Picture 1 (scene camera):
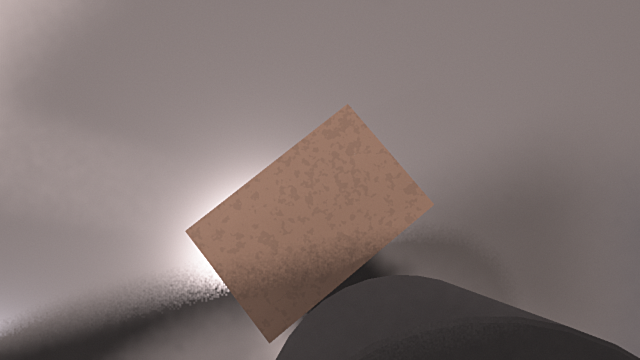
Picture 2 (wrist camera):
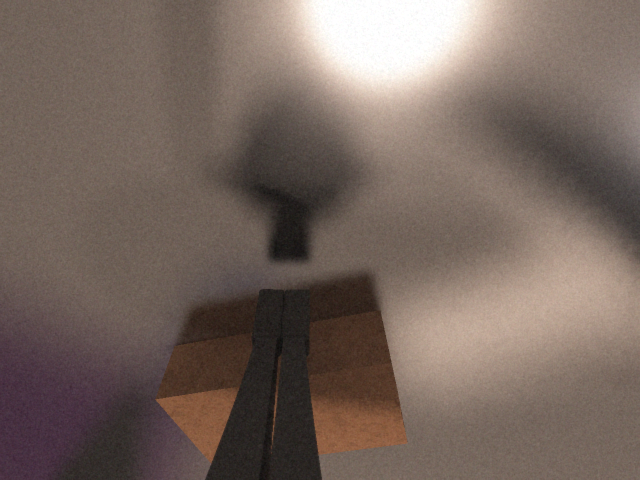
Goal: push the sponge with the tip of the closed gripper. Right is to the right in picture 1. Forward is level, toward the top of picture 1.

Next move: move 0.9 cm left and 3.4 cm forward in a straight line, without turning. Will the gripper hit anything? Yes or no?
Yes
